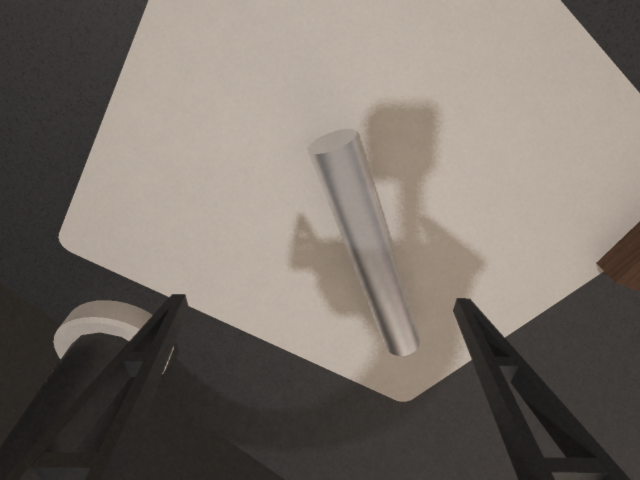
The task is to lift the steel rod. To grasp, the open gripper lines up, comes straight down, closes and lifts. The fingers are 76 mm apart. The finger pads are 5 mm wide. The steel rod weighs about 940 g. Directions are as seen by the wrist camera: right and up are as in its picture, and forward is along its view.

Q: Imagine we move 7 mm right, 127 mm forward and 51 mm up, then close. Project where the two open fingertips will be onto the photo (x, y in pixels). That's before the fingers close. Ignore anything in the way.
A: (271, 186) and (392, 188)

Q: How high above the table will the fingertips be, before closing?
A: 7 mm

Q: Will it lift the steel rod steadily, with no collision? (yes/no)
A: no

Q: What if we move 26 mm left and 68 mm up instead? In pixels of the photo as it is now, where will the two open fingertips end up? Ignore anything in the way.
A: (94, 61) and (363, 67)

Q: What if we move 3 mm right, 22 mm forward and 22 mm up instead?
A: (220, 225) and (440, 229)

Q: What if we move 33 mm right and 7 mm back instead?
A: (301, 304) and (586, 308)

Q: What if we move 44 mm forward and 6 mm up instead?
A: (226, 268) and (414, 271)
